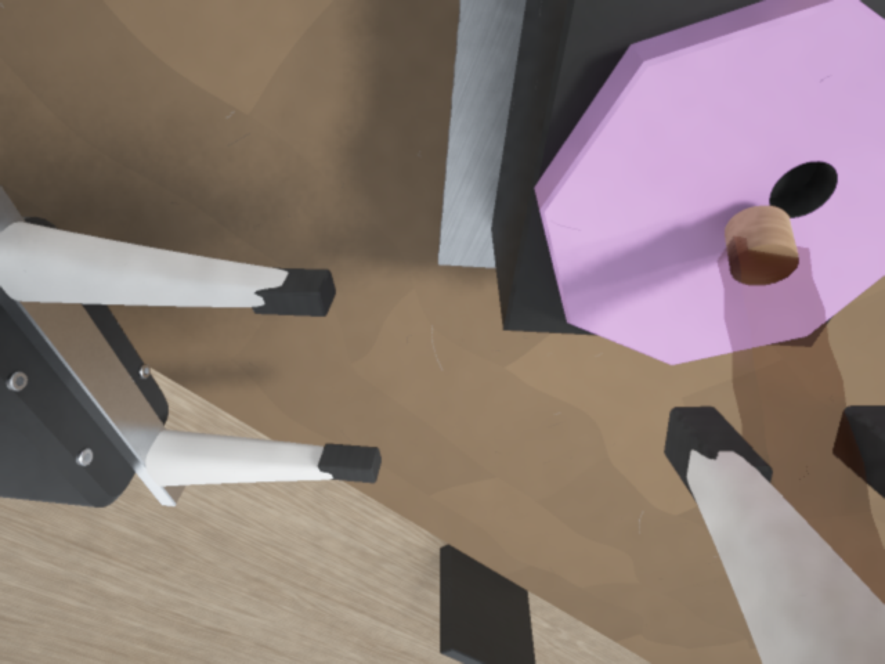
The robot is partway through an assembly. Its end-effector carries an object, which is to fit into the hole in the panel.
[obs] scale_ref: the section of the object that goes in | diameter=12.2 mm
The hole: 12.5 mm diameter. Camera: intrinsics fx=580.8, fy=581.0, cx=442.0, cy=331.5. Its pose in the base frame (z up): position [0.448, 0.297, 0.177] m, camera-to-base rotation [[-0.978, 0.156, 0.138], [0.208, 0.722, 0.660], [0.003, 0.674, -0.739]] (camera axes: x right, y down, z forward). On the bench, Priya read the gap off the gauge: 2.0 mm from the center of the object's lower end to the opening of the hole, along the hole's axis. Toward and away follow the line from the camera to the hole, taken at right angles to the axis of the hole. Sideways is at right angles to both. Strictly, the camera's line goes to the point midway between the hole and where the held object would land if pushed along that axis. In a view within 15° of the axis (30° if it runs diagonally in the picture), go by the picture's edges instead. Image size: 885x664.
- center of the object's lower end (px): (756, 226)
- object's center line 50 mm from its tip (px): (797, 446)
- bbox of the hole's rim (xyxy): [770, 162, 836, 217]
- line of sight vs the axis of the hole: 41 degrees
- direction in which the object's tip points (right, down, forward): [0.17, -0.81, 0.56]
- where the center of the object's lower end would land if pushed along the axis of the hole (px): (752, 221)
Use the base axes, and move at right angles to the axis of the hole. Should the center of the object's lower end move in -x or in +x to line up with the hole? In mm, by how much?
-x, 9 mm
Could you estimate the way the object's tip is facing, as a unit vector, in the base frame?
[-0.22, -0.18, -0.96]
